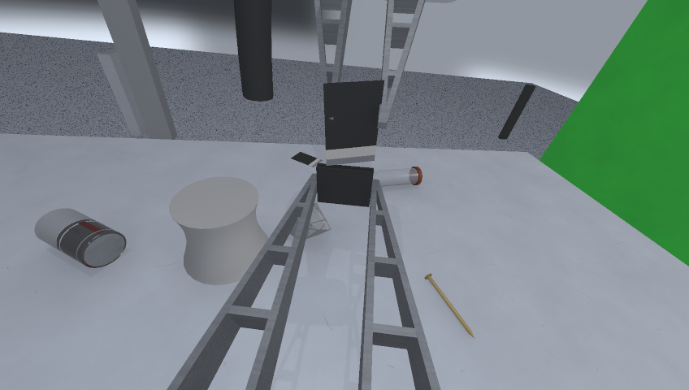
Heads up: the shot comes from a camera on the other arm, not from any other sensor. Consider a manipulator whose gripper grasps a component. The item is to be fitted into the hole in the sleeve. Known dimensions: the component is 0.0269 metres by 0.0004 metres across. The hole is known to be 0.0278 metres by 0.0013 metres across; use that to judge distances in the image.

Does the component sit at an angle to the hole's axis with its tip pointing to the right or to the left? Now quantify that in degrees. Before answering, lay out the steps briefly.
Tip at [350, 163]
30 mm back along its center line: [353, 111]
If it were straight, that would be at [353, 108]
The difference has a component of 0.7 px to the left
At about 2.12 px/mm, that's 0.7 / 2.12 = 0.3 mm
Its back end leans asin(0.3 / 30) = 1° that way, so its tip points to the right
Answer: right, 1°

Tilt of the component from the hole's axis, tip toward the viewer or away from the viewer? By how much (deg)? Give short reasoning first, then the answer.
Tip at [350, 163]
30 mm back along its center line: [353, 111]
If it were straight, that would be at [353, 108]
The difference has a component of 2.5 px toward the viewer
At about 0.75 px/mm, that's 2.5 / 0.75 = 3.3 mm
Its back end leans asin(3.3 / 30) = 6° that way, so its tip points away from the viewer
Answer: away, 6°

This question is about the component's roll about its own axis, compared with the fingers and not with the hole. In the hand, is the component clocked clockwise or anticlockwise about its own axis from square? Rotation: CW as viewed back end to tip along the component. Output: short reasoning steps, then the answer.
Across its tip, its midline runs from [327, 165] to [373, 160]
Square in the fingers, that would run from [327, 161] to [373, 165]
So it's rolled about 18° anticlockwise
Answer: anticlockwise

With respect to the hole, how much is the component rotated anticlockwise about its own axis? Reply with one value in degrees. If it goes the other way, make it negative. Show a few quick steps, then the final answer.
Across its tip, its midline runs from [327, 165] to [373, 160]
Matched to the hole, that would run from [327, 161] to [373, 165]
So it's rolled about 18° anticlockwise
Answer: 18

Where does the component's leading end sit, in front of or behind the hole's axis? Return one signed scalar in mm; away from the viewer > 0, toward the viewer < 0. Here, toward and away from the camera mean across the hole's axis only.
3.5

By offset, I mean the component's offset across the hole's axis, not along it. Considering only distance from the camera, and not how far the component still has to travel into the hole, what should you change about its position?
Move it closer to the camera
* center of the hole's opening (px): [345, 167]
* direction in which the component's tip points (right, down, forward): [-0.02, 0.71, 0.70]
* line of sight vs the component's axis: 53°
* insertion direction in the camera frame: [-0.04, 0.79, 0.62]

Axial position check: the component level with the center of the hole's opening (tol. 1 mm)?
yes
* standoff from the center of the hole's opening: 0.7 mm
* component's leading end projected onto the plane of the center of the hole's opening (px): [350, 164]
